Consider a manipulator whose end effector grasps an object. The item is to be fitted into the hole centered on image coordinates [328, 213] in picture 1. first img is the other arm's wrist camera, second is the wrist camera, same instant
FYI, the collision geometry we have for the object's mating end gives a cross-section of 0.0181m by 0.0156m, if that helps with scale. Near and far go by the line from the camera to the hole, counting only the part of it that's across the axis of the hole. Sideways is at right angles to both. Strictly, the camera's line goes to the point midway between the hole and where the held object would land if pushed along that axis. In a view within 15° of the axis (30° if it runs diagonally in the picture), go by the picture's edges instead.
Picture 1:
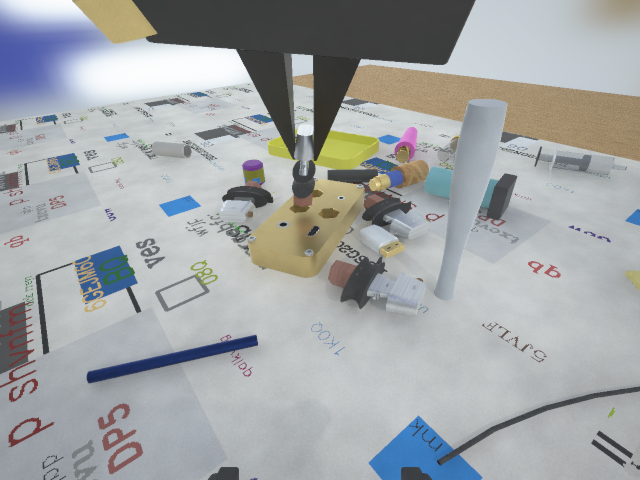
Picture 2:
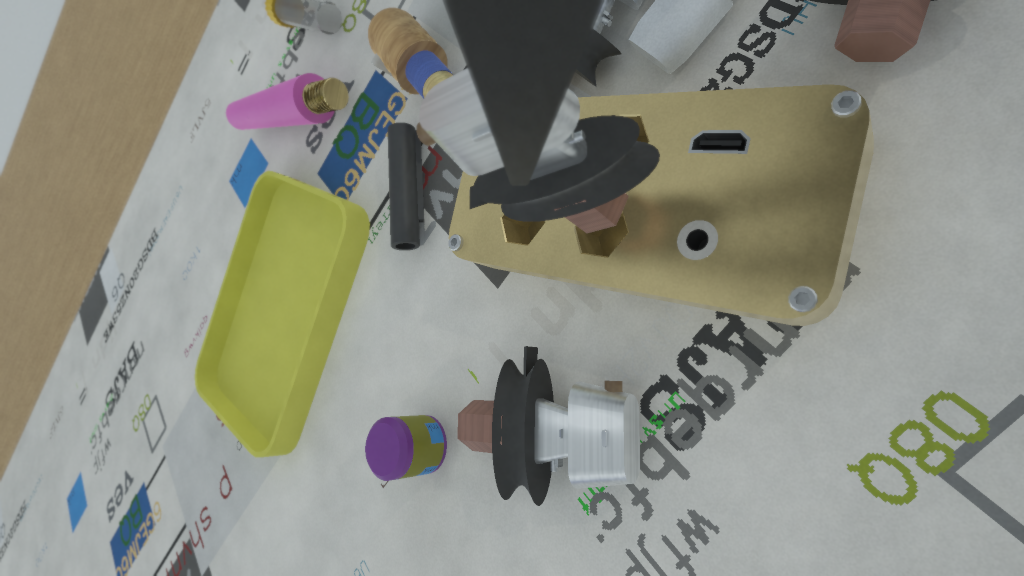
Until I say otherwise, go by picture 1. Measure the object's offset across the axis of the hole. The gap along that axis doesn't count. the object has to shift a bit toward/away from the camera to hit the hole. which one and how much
toward, 6.9 mm
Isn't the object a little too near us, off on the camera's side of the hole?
No
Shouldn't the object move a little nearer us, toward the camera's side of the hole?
Yes
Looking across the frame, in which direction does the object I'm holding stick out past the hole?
To the left.
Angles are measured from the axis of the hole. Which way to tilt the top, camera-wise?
Away from the camera.
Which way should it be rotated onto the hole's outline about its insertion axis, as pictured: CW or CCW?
CW
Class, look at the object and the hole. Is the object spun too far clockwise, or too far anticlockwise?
anticlockwise
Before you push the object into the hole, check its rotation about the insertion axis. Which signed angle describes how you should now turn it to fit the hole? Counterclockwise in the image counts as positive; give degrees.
-21°
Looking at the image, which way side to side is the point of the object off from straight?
Left
